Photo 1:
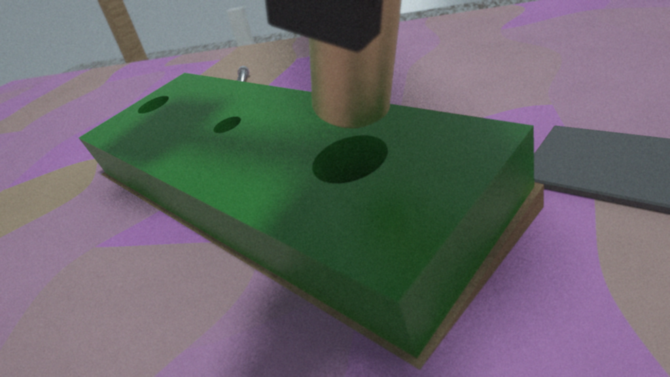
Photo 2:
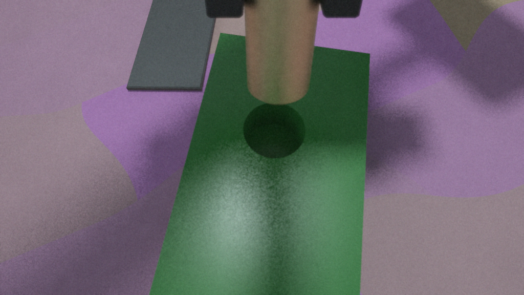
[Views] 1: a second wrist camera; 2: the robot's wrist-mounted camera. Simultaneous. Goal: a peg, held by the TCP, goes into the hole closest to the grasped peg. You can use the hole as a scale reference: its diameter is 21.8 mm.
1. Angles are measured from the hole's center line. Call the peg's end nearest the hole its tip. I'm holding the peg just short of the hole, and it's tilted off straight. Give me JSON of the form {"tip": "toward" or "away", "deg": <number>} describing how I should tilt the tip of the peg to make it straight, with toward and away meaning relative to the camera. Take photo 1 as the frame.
{"tip": "toward", "deg": 12}
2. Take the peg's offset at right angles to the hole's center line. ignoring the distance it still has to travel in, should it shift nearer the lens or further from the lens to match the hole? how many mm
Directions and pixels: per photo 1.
further from the lens, 4.0 mm
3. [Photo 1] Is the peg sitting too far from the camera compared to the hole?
No
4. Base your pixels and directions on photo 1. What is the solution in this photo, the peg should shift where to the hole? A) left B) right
A
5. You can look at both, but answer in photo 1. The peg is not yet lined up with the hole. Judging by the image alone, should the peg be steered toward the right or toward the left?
Toward the left
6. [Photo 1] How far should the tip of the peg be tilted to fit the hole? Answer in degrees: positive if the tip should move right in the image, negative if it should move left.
+15°
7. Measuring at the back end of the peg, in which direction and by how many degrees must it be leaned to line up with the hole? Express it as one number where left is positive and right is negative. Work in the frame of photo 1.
+15°
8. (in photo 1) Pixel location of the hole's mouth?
(349, 157)
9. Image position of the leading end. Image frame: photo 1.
(350, 108)
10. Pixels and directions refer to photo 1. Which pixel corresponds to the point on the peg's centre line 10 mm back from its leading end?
(351, 73)
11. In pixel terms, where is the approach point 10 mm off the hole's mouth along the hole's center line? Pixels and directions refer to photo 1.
(339, 127)
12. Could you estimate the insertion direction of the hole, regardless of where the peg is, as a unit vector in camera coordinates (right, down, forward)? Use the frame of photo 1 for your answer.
[0.28, 0.75, 0.60]
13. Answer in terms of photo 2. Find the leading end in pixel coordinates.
(277, 89)
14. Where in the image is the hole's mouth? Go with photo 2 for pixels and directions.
(274, 129)
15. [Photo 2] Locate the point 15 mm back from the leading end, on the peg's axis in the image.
(279, 46)
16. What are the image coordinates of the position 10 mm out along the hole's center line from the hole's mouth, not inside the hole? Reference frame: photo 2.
(275, 115)
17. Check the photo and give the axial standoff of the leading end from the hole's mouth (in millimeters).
16.4
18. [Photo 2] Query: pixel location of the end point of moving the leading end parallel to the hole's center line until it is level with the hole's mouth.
(275, 114)
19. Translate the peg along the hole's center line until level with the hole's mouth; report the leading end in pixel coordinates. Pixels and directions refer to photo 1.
(366, 161)
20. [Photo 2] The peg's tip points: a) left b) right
b
